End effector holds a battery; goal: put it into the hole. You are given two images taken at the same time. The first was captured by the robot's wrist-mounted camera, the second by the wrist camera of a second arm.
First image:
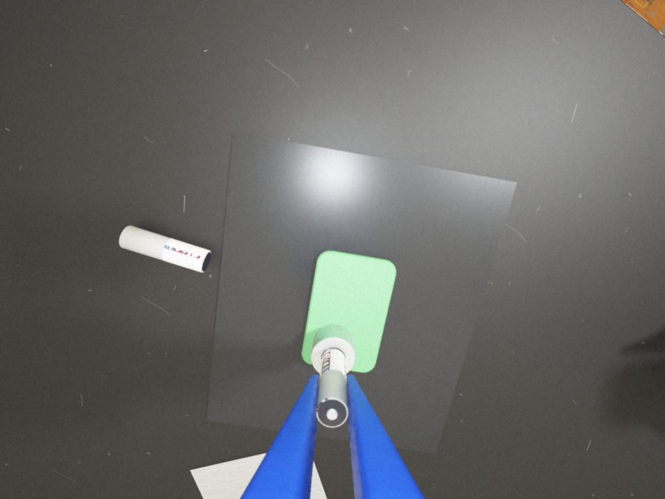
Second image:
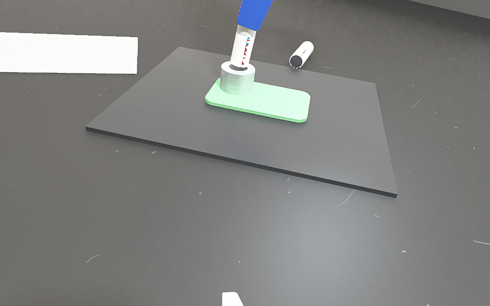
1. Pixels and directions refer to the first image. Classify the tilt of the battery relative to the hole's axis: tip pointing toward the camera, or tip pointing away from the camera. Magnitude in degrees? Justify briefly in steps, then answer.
If it were straight, the battery would be seen about 33° from end-on
It's seen about 26° from end-on
Its tail end leans 33 - 26 = 7° toward the camera, so its tip points away from the camera
=> 7° away
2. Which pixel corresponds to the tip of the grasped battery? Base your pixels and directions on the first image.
(333, 360)
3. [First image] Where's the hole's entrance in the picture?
(333, 358)
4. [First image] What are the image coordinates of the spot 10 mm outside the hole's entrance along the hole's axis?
(333, 368)
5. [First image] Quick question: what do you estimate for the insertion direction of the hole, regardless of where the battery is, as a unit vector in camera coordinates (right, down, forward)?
[0.00, -0.24, 0.97]
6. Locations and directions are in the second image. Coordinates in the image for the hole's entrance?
(238, 67)
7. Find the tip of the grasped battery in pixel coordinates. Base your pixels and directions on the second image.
(239, 63)
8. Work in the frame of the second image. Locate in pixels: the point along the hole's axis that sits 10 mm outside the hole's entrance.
(239, 54)
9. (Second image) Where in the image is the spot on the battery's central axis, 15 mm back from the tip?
(243, 45)
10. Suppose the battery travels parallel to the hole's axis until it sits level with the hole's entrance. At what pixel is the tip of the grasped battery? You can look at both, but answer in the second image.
(238, 67)
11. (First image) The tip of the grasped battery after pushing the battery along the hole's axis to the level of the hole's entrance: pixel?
(333, 357)
